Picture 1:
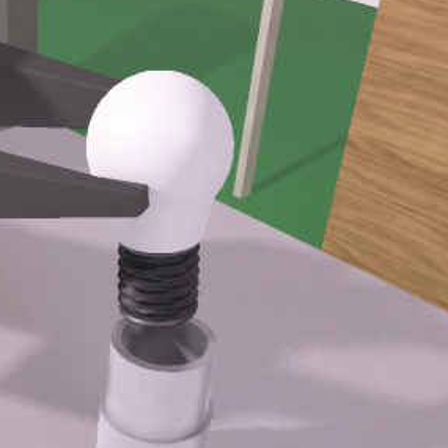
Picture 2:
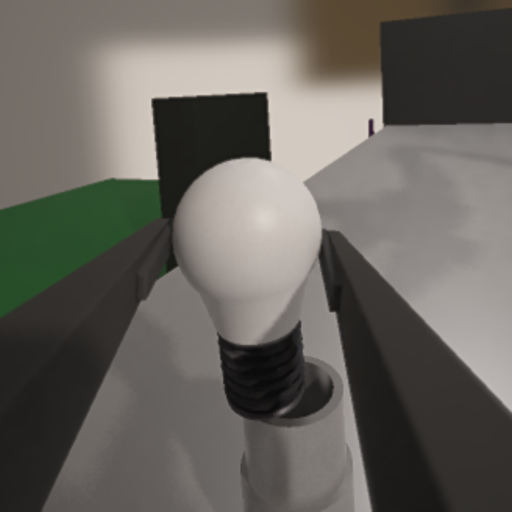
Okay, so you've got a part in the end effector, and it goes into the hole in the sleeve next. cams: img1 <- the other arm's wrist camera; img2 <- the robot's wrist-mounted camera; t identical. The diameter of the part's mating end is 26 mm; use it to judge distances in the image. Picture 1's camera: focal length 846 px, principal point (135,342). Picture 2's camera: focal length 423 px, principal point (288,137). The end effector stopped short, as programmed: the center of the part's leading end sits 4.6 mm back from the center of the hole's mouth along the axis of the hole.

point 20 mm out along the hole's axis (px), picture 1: (171,285)
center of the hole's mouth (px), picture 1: (164,339)
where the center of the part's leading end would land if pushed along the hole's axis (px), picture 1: (156,321)

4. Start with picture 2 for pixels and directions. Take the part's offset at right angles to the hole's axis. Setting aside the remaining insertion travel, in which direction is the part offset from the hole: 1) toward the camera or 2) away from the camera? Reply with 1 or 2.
1

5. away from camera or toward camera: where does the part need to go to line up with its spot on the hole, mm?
away from camera, 6 mm
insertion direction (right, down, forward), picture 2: [0.05, 0.99, 0.11]
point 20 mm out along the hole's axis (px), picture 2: (288,330)
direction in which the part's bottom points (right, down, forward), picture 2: [0.09, 0.97, 0.21]
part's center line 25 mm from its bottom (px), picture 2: (258,318)

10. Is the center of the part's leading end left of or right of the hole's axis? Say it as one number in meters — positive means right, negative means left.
-0.008

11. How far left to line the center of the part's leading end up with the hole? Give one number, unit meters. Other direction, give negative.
-0.008
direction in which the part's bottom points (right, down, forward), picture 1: [0.00, 0.85, 0.52]
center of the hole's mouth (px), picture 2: (292,386)
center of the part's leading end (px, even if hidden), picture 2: (266,388)

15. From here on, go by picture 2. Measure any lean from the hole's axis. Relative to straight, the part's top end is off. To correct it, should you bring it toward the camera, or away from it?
away

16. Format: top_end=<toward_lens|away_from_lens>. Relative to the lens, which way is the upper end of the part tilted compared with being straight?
top_end=toward_lens

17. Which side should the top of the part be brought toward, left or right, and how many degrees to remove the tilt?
Right, 2°

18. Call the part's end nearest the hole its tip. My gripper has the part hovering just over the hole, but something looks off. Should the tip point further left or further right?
Further left.
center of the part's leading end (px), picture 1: (157,309)
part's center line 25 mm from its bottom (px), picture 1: (158,237)
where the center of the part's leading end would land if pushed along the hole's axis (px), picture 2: (267,401)
